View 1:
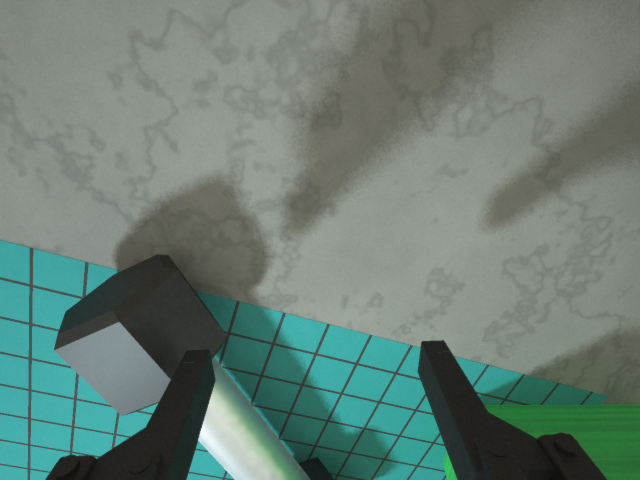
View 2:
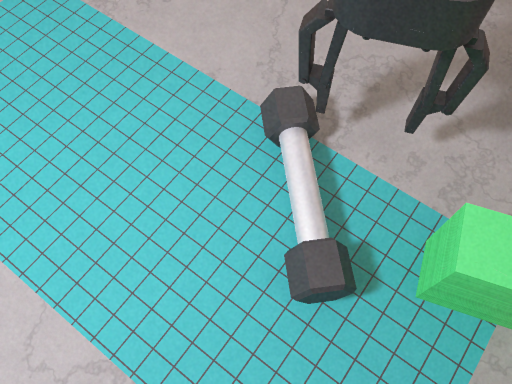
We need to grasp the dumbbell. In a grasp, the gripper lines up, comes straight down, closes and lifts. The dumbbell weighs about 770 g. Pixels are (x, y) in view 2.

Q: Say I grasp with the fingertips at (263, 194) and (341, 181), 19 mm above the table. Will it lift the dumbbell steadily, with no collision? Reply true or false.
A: true
